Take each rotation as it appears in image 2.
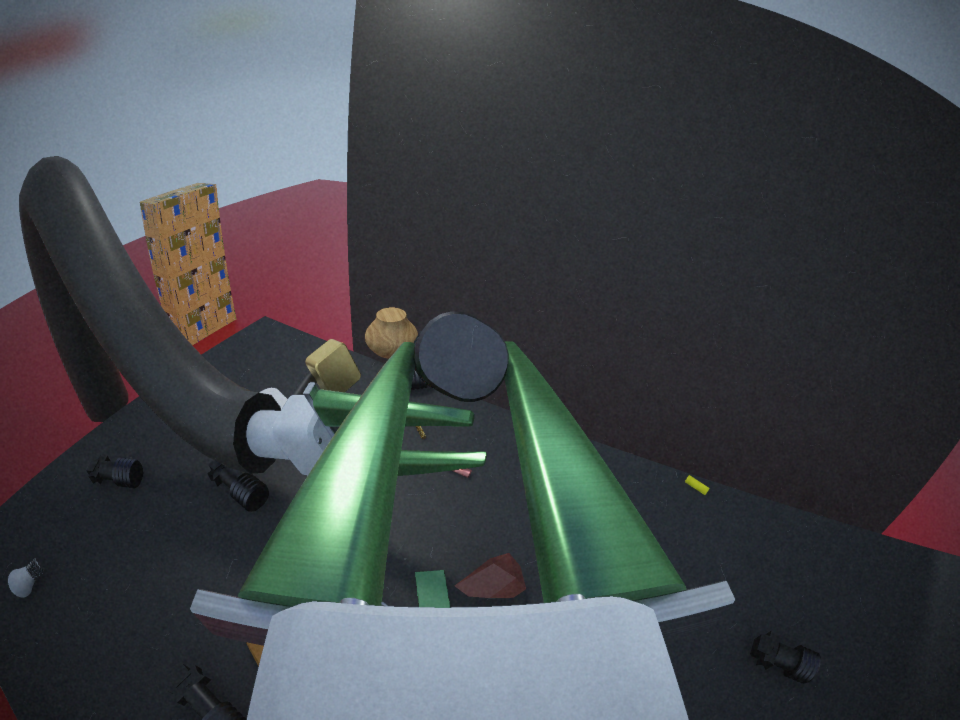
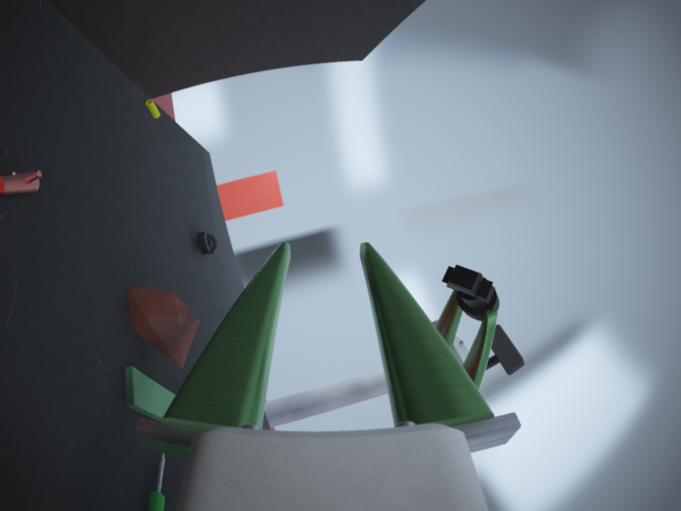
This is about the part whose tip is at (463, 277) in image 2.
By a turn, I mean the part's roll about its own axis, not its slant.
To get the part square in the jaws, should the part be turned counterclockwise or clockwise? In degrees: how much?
30 degrees clockwise

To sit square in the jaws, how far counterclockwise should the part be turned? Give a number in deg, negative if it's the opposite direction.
-30
